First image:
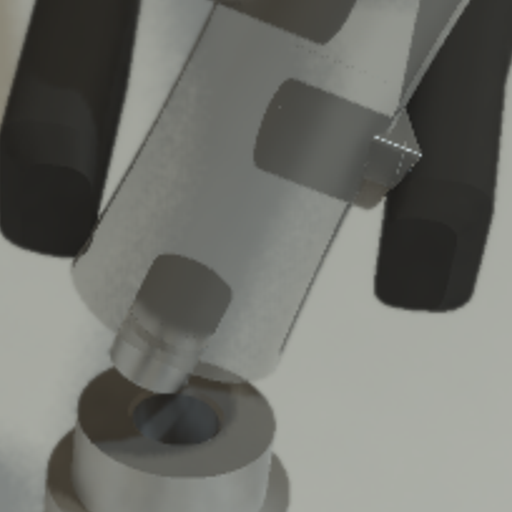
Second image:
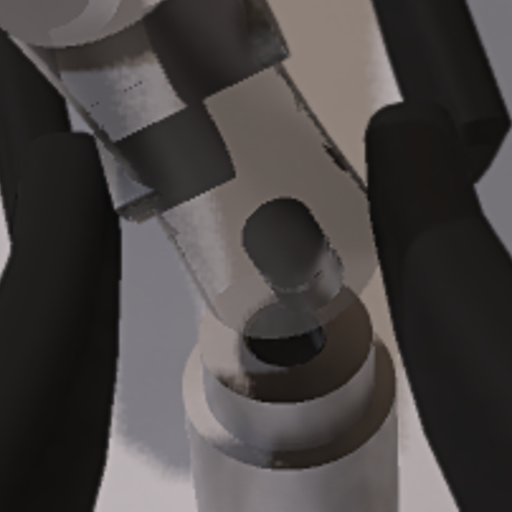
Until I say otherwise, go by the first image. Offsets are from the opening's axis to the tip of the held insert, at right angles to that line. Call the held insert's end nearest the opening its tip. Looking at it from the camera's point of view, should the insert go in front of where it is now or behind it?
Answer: behind
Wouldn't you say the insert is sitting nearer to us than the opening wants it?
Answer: Yes
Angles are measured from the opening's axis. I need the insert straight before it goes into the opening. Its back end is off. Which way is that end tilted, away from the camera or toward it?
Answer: Away from the camera.
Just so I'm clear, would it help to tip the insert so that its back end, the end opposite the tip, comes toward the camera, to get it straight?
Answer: Yes
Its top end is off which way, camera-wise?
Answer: Away from the camera.
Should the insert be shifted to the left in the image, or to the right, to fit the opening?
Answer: It should be shifted to the right.
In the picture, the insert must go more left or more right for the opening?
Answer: More right
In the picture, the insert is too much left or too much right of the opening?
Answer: Too much left
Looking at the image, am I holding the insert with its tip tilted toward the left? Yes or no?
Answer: Yes
